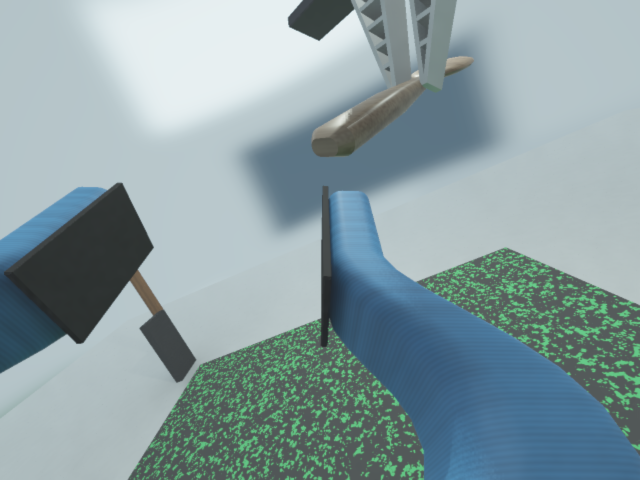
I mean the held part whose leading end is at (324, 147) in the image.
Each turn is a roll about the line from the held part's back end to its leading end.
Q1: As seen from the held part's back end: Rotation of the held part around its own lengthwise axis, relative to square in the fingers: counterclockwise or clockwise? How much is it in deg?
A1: Counterclockwise, 16 degrees
